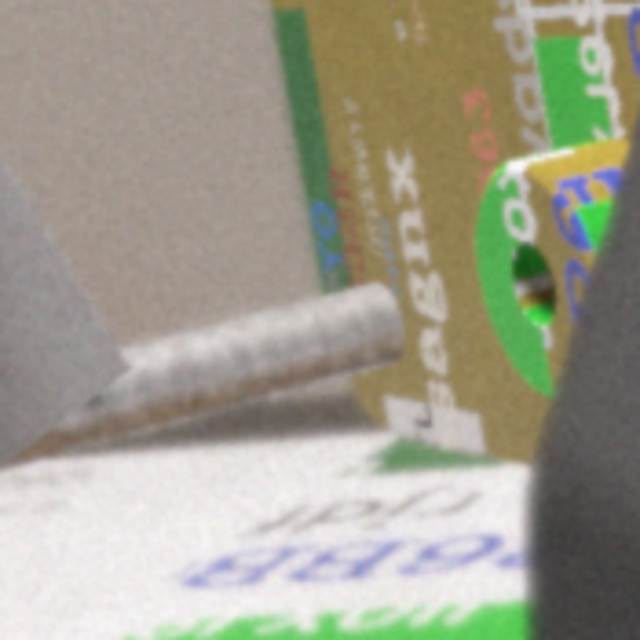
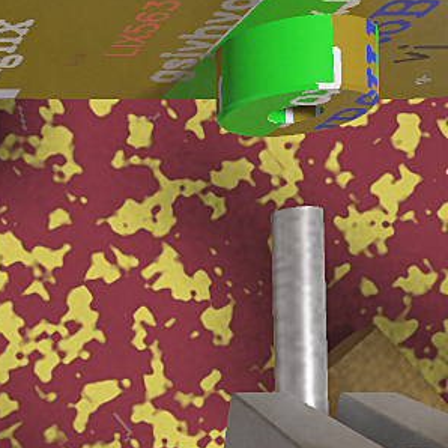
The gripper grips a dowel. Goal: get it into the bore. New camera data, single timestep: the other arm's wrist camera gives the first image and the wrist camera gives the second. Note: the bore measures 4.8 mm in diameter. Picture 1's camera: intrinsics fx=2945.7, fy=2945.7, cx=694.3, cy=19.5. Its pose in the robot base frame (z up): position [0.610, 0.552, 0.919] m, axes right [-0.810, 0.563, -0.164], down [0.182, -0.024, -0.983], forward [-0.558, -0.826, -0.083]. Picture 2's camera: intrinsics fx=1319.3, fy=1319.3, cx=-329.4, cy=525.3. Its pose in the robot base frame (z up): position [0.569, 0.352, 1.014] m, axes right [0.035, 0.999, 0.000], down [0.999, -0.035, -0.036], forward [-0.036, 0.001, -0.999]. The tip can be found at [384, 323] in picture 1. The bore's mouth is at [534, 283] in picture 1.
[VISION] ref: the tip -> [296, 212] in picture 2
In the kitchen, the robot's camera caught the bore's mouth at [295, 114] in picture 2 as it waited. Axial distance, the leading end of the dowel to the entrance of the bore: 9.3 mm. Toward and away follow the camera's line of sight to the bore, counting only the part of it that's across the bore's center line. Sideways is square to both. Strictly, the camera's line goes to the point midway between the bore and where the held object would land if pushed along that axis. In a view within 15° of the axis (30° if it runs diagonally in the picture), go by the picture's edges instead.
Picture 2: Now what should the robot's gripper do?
It's lined up and straight, so slide it straight in.
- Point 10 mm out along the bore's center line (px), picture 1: [374, 326]
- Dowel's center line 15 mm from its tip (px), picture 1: [125, 393]
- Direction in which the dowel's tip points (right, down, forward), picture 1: [0.83, -0.18, 0.53]
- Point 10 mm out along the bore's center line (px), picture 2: [297, 220]
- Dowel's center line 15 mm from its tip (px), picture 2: [300, 372]
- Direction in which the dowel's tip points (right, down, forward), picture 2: [-0.01, -1.00, 0.04]
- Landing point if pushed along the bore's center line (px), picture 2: [295, 113]
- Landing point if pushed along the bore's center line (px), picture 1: [533, 283]
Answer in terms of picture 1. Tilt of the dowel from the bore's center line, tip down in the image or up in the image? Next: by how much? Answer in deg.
0 degrees
